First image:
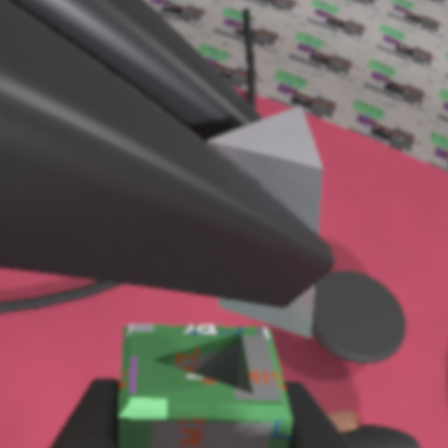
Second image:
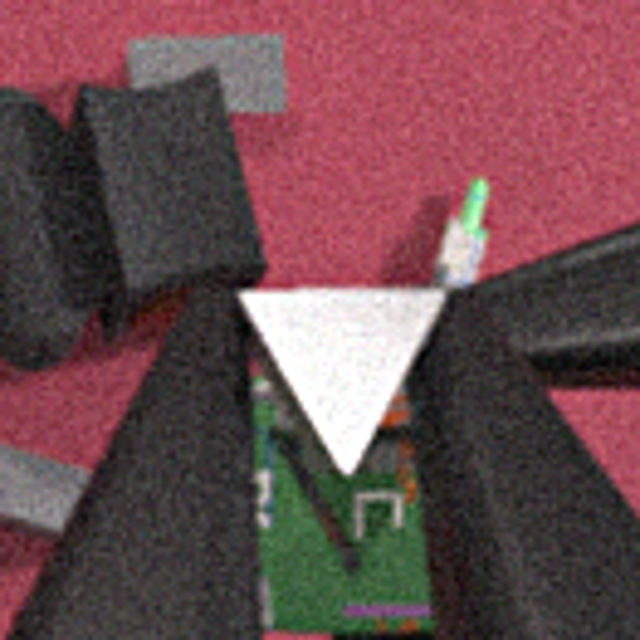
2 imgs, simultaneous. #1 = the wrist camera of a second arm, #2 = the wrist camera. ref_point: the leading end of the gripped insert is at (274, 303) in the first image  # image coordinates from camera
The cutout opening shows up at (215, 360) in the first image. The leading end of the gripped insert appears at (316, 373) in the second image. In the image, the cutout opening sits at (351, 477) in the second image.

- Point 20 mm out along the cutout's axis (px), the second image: (318, 457)

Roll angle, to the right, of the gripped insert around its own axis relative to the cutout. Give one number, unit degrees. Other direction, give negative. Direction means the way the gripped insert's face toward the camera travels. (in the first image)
0
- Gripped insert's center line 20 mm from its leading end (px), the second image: (330, 363)
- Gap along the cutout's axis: 12.3 mm
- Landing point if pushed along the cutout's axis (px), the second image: (336, 390)
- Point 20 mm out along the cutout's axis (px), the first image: (223, 269)
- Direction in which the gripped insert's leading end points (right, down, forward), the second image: [-0.01, 0.04, 1.00]

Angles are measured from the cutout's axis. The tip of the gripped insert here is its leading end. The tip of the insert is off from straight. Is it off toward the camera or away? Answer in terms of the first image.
away

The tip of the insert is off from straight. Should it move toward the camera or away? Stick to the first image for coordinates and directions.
toward

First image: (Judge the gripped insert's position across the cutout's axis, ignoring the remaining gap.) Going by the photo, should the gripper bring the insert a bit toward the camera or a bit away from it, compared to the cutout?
A bit toward the camera, 3.5 mm.

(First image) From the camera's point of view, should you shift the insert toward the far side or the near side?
The near side
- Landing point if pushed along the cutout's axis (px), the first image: (267, 357)
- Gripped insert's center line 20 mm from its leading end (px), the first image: (276, 221)

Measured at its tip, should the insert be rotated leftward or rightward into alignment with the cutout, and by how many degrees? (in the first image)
Leftward, 5°

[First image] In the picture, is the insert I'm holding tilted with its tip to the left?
No
